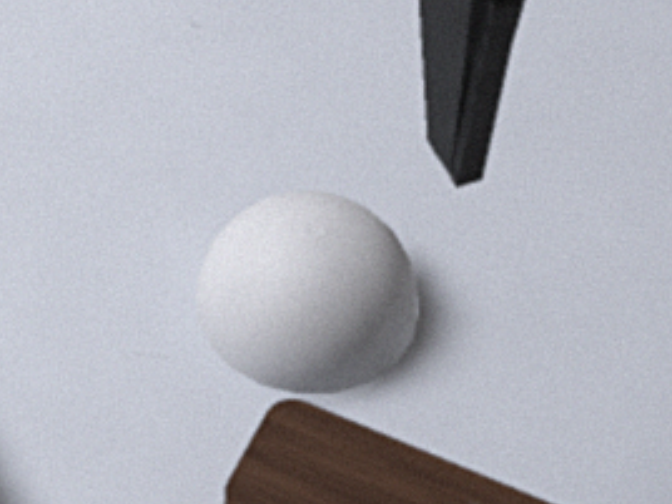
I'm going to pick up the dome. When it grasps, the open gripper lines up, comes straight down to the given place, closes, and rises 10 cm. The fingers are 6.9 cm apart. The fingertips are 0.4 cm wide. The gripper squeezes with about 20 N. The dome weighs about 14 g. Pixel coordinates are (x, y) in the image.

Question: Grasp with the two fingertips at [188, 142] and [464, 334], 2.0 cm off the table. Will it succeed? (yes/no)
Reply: no
